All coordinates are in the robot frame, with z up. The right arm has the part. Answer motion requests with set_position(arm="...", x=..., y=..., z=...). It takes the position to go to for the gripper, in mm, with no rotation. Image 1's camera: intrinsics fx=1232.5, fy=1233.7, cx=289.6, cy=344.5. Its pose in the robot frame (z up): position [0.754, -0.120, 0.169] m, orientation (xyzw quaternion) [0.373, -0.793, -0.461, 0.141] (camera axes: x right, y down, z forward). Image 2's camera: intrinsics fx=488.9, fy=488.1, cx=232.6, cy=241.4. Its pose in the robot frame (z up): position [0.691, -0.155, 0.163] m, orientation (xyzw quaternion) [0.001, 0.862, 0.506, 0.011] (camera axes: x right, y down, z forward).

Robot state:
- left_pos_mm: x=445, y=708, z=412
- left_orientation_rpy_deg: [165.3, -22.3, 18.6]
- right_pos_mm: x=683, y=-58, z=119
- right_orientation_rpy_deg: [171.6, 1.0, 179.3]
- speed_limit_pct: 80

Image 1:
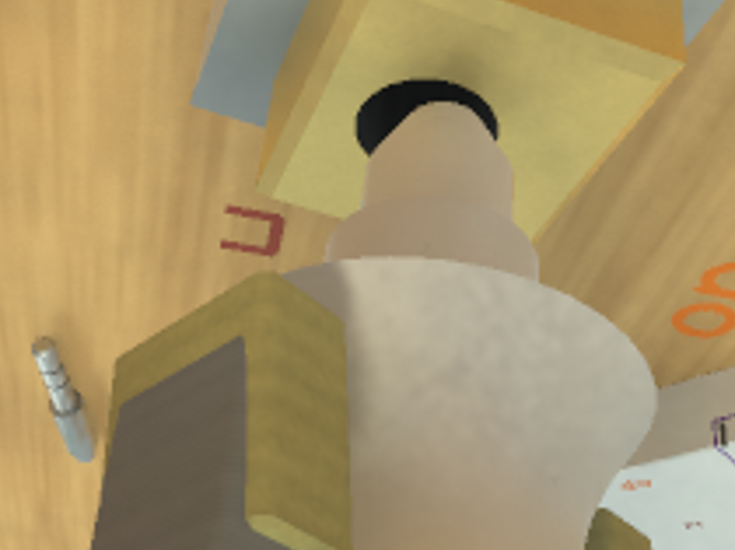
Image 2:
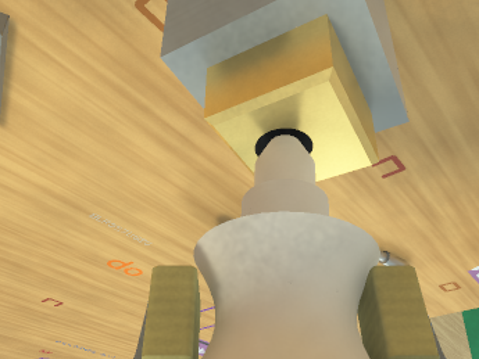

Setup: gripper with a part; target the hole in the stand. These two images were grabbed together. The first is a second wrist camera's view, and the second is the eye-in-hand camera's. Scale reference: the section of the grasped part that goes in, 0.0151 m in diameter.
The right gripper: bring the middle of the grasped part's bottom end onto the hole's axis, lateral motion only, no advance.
set_position(arm="right", x=683, y=-56, z=119)
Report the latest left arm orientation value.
[165.3, -22.3, 18.6]
